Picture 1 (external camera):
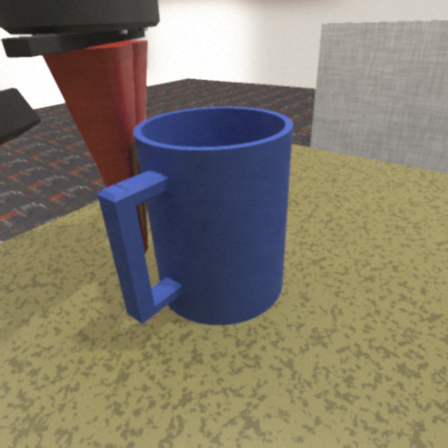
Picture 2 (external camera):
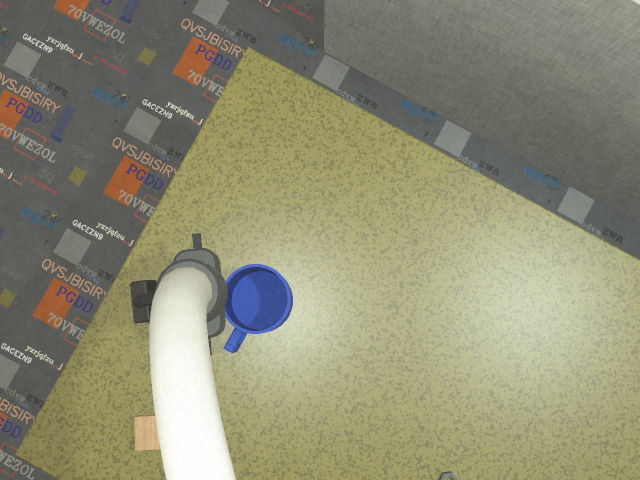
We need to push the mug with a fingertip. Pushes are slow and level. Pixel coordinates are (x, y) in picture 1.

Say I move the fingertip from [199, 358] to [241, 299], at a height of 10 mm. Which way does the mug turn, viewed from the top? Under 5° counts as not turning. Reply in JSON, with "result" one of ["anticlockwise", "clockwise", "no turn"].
{"result": "anticlockwise"}
